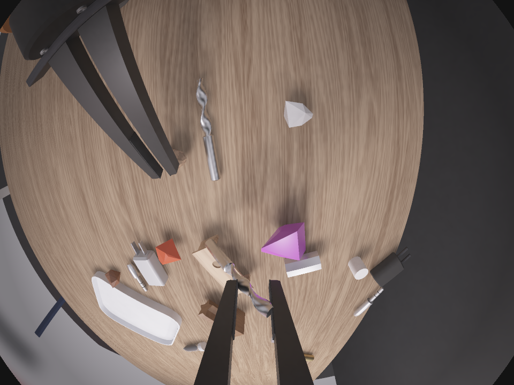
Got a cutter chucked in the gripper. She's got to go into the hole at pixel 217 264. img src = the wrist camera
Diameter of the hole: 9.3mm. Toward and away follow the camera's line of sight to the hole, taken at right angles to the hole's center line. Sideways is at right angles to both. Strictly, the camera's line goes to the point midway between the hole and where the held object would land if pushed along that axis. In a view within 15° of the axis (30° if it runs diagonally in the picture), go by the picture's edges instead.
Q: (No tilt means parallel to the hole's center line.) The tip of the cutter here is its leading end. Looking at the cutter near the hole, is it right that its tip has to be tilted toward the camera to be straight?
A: Yes
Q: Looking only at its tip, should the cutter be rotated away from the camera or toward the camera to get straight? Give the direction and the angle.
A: Toward the camera, 15°
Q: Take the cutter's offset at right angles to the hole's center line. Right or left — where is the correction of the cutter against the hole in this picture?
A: Right
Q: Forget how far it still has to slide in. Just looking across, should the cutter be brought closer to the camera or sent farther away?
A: farther away
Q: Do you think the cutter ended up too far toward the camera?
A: Yes
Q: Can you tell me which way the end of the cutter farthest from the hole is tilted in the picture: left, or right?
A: Right
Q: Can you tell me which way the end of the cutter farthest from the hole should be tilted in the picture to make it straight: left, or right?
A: Left
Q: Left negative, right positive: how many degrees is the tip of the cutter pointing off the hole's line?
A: -33°
